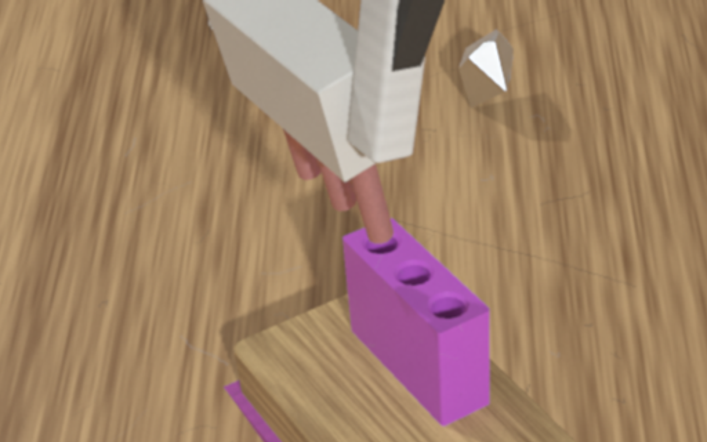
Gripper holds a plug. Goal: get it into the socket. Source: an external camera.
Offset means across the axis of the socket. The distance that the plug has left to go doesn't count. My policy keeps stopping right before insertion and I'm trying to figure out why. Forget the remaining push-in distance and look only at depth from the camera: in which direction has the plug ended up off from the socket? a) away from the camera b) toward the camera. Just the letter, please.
b
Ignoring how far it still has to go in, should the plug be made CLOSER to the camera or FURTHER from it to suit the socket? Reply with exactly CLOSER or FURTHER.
FURTHER
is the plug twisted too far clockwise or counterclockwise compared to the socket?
counterclockwise
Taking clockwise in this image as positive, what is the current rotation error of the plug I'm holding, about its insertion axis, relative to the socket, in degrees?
-2°
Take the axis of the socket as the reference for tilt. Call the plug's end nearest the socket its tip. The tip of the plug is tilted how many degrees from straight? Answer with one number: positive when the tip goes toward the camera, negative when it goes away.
-6°
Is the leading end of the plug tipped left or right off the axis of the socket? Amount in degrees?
Right, 9°
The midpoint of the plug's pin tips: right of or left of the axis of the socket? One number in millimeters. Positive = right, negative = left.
-12.1
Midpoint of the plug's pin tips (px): (344, 202)
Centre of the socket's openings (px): (413, 272)
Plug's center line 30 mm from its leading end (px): (304, 68)
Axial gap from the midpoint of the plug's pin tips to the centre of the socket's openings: 21.2 mm
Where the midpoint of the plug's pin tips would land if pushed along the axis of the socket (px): (352, 292)
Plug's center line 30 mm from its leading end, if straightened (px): (330, 54)
